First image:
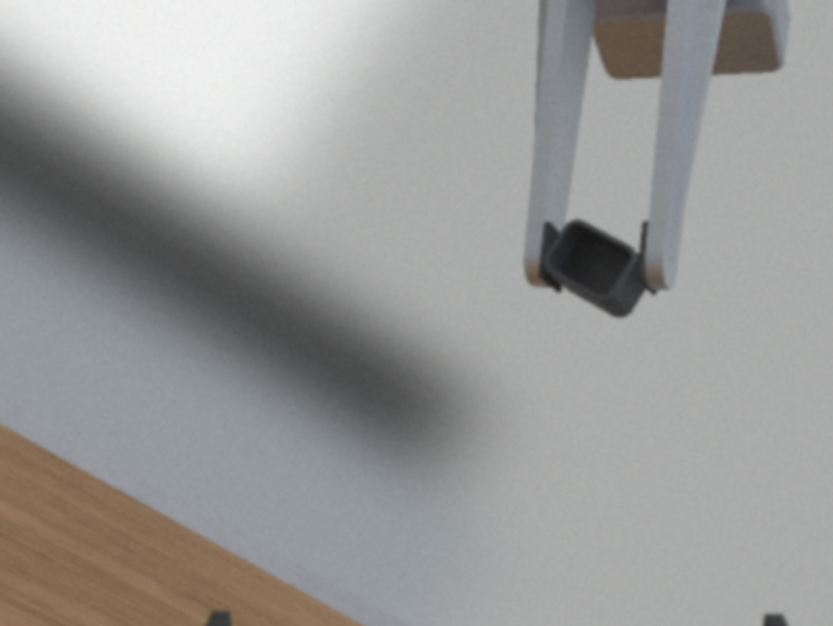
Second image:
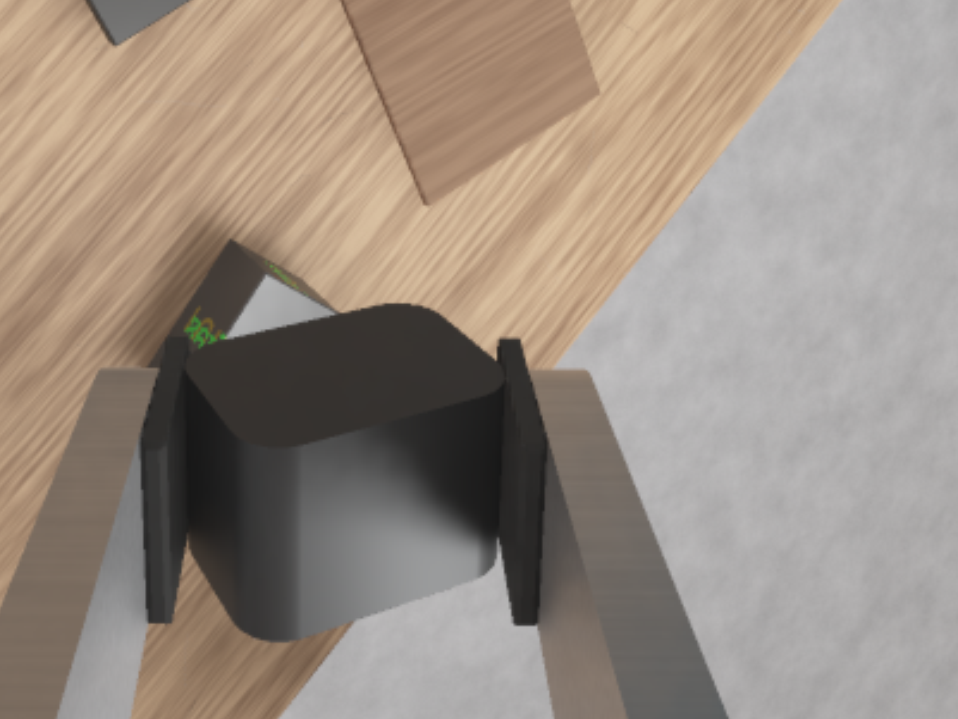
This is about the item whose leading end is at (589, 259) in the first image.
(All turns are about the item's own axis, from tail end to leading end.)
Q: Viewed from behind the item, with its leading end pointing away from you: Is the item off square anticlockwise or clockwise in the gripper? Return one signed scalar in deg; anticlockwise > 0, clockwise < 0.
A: 27

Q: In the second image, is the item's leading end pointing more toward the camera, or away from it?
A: Away

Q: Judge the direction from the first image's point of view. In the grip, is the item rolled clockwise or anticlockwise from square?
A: Clockwise
